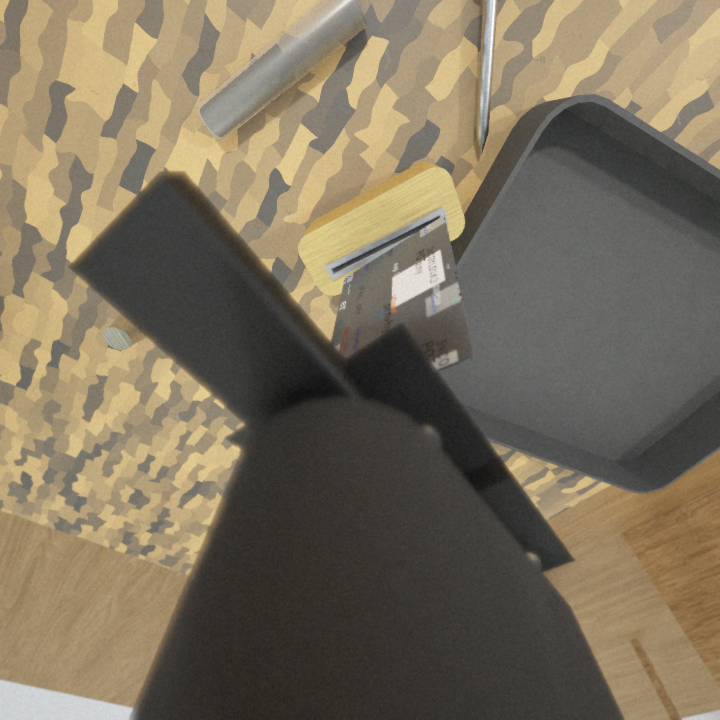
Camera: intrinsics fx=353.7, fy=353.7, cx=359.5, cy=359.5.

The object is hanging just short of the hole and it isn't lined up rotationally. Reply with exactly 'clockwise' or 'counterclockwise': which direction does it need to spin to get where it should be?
clockwise
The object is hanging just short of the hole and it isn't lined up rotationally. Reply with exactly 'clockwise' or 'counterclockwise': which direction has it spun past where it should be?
counterclockwise
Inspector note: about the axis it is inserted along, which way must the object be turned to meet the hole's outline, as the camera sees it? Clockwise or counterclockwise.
clockwise
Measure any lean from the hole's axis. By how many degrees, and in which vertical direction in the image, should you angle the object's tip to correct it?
12° down
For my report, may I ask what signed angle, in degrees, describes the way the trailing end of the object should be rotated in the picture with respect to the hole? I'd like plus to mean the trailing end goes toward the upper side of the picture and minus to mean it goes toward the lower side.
+12°
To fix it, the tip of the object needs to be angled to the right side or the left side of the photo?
It needs to be angled to the left side.
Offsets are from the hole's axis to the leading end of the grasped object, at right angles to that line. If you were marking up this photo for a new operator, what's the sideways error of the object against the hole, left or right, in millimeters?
Right, 3 mm
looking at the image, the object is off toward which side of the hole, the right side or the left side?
the right side
